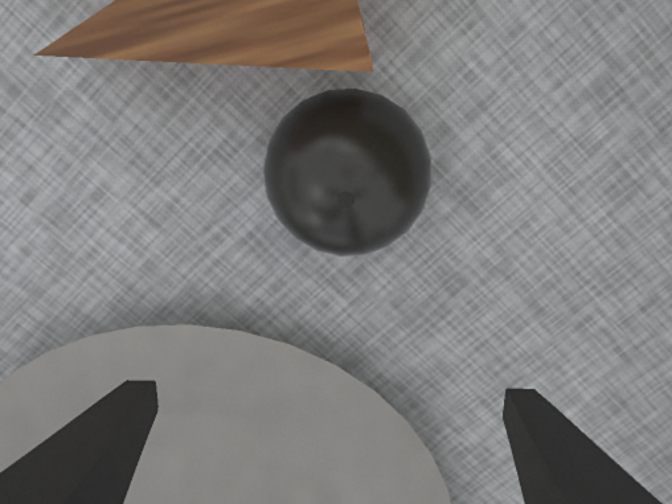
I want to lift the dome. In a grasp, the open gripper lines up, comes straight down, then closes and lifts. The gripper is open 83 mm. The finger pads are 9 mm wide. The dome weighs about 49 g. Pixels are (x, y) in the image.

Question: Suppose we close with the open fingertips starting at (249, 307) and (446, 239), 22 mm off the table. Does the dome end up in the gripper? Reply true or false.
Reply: false
